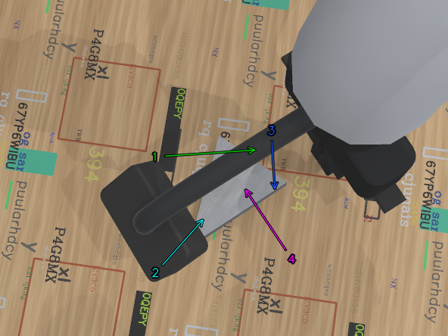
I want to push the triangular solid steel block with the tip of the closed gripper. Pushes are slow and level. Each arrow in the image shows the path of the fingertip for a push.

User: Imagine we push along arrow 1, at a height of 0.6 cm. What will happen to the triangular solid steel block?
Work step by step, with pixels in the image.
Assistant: The push goes from (165, 156) to (254, 150).
In the image, it goes mostly right.
The center of mass is at (232, 188).
The push's line passes above the center of mass.
Pushing right, above the center of mass, turns it clockwise.
Answer: It slides, and turns clockwise by about 50° (seen from above).
